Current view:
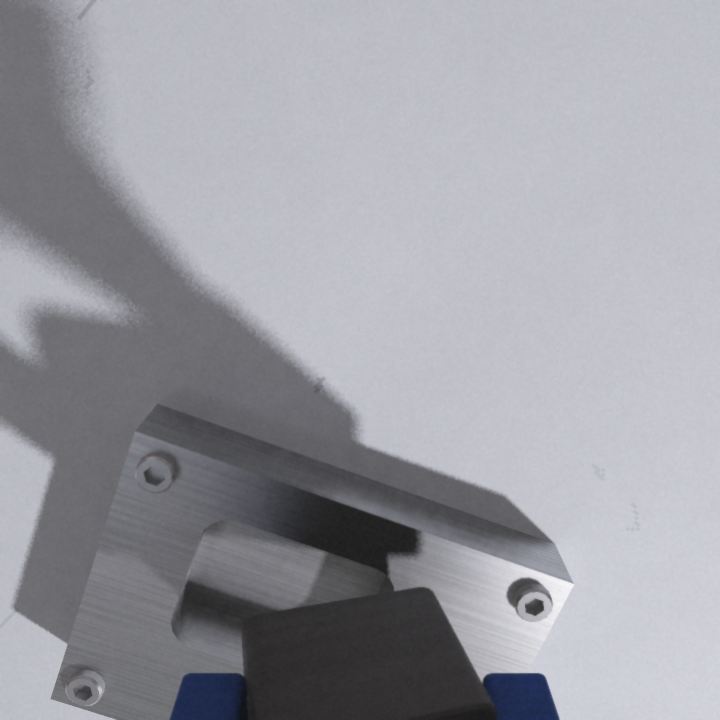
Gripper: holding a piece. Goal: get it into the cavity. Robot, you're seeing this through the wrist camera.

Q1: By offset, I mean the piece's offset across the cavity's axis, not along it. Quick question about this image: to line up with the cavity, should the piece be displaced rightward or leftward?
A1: It should be displaced leftward.
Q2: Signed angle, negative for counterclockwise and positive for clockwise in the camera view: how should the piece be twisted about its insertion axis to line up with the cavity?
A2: 20.7°
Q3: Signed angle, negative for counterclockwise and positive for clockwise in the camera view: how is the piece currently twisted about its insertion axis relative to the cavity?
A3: -20.7°
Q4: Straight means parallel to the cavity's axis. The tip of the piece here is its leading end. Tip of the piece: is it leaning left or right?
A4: Left.
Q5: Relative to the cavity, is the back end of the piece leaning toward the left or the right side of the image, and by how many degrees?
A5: Toward the right side, 16.3 degrees
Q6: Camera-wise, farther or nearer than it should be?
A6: Nearer
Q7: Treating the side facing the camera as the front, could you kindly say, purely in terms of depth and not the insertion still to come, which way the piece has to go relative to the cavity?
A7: Toward the back
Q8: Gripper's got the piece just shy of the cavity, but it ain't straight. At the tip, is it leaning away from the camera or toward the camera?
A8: Toward
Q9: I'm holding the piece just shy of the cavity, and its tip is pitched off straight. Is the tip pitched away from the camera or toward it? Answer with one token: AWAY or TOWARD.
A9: TOWARD
